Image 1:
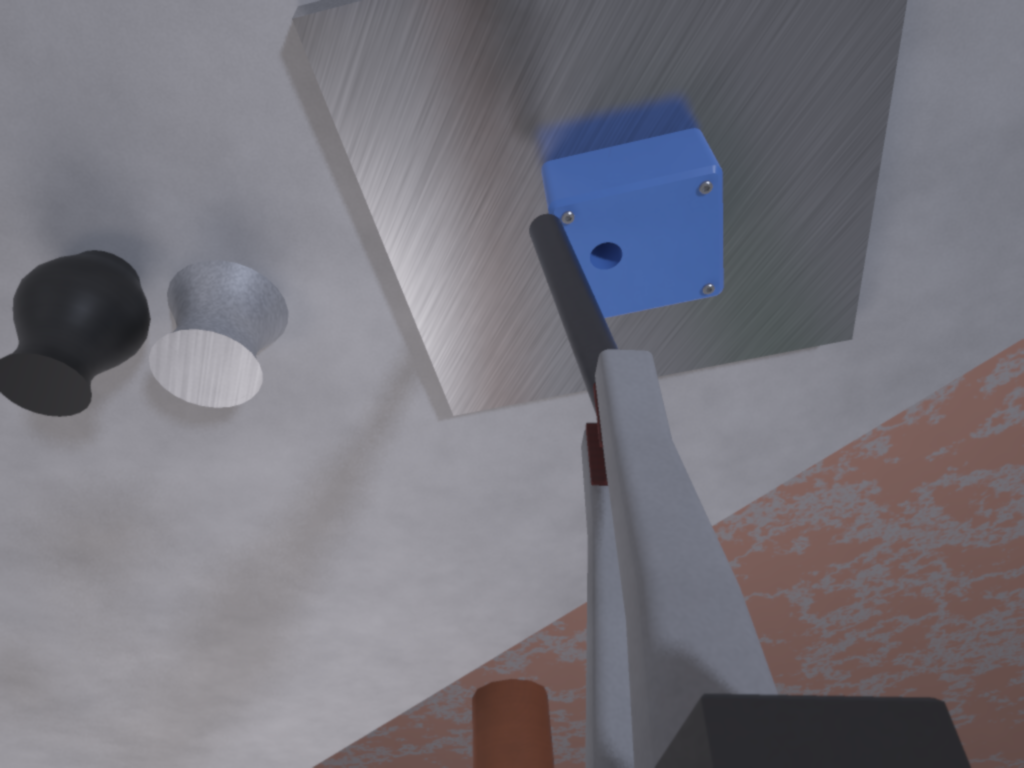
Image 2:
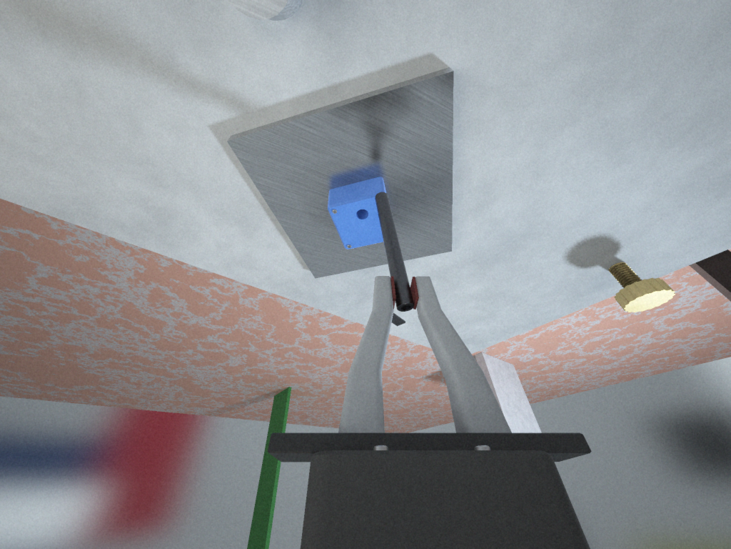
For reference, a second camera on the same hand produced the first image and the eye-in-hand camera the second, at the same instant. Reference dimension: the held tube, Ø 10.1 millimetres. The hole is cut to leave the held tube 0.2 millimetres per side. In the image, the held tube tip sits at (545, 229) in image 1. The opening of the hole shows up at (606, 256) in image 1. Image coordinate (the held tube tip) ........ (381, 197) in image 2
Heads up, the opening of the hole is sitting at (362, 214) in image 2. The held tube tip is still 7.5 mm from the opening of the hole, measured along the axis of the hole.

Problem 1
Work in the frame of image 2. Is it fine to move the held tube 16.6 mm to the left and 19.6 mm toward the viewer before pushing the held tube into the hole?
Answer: No. That move goes the wrong way. Tilt the held tube's back end 3° to the left and 6° toward the viewer, pivoting on its tip. Move the held tube 16.6 mm to the left and 19.6 mm away from the viewer. Then guide it straight in.
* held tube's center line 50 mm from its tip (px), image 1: (586, 328)
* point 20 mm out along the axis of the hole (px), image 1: (616, 294)
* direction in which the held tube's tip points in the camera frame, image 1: [-0.16, -0.64, 0.75]
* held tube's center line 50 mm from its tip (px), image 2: (392, 246)
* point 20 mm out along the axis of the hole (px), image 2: (363, 229)
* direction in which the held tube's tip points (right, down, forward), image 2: [-0.11, -0.82, 0.56]
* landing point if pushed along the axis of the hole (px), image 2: (380, 191)
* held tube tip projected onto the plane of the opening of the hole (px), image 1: (543, 215)

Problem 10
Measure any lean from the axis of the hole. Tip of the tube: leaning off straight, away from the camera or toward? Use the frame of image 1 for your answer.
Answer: Away

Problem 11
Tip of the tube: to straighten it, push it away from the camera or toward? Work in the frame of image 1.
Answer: Toward

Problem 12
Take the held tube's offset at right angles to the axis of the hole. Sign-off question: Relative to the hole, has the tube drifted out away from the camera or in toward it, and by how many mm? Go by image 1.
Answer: In toward the camera, 19.9 mm

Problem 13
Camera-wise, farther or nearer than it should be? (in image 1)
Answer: Nearer
